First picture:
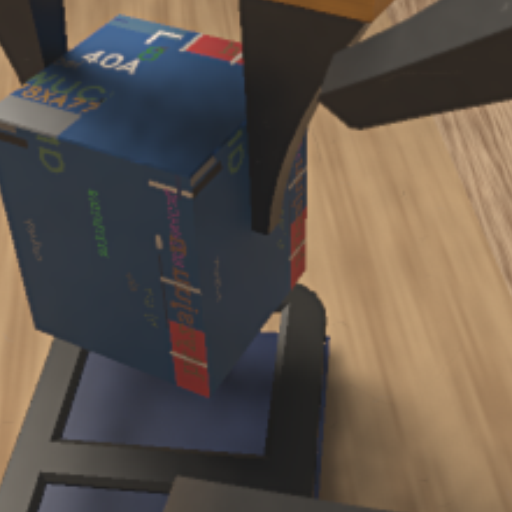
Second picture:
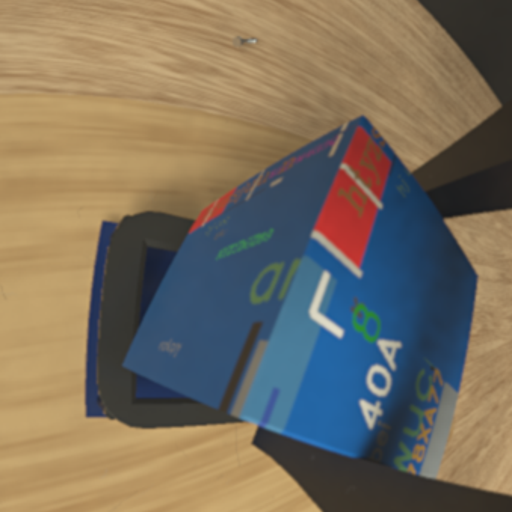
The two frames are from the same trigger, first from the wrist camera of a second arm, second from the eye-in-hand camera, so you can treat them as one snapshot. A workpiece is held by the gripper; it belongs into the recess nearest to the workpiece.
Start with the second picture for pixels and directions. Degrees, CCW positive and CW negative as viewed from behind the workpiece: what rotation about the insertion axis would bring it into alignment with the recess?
22°
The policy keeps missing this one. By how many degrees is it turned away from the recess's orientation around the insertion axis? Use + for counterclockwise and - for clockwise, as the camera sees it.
-22°
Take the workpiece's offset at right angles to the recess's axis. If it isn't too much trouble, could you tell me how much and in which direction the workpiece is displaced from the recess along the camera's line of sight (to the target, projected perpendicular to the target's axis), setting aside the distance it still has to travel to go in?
3.0 mm toward the camera
